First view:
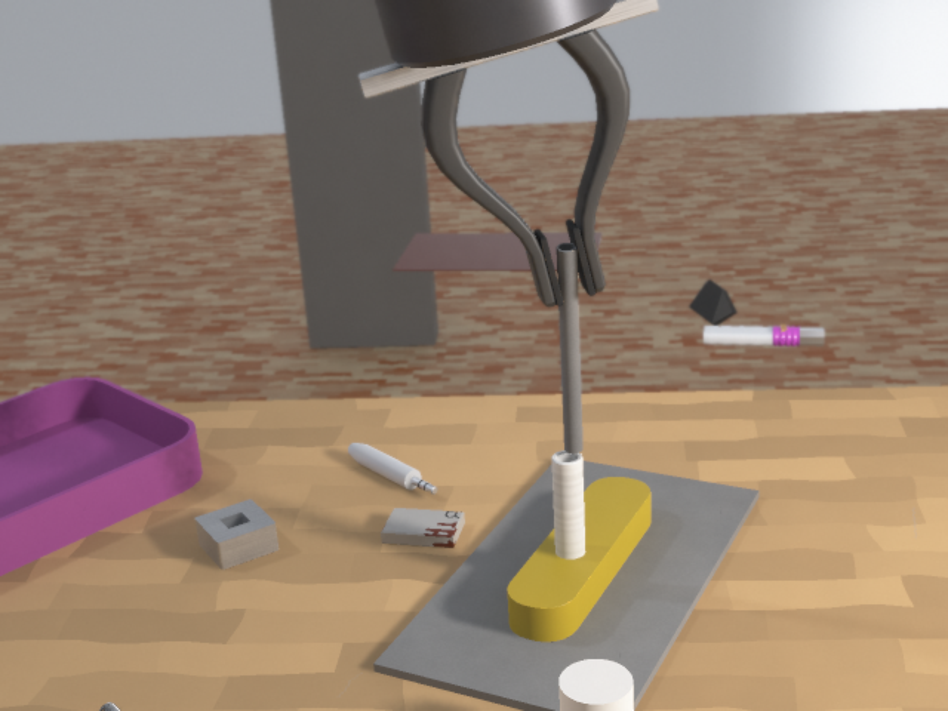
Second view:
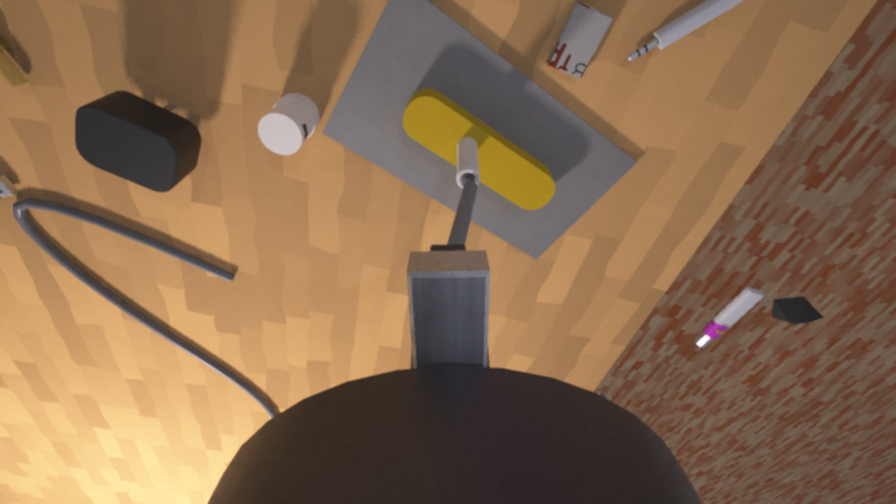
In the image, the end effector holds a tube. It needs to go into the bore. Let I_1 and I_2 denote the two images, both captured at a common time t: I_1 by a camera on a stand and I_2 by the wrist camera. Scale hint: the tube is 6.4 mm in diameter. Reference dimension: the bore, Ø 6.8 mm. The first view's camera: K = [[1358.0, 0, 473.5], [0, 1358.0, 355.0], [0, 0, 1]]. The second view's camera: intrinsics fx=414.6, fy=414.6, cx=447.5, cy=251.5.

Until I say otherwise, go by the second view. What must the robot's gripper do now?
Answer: Swing the tube's back end 8° right and 2° away from the camera, pivoting on its tip. Move the tube 1.0 mm left and 2.6 mm toward the camera. Then push it straight in.
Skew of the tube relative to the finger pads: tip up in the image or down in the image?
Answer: up
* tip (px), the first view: [573, 448]
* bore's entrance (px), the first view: [567, 456]
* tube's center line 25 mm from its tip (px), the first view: [571, 385]
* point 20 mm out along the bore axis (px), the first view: [565, 402]
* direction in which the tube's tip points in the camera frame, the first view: [0.07, 0.85, 0.52]
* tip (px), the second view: [470, 187]
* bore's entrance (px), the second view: [468, 179]
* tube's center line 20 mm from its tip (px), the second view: [465, 209]
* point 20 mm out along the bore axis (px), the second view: [469, 202]
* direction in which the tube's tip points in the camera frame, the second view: [0.16, -0.57, 0.80]
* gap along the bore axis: 2.3 mm
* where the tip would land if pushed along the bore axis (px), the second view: [470, 184]
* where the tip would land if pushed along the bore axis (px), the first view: [573, 454]
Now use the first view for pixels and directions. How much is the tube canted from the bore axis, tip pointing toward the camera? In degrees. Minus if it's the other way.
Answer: -8
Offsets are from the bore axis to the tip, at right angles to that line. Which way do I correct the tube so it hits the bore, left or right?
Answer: left
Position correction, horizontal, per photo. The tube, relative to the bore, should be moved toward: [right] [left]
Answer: Left
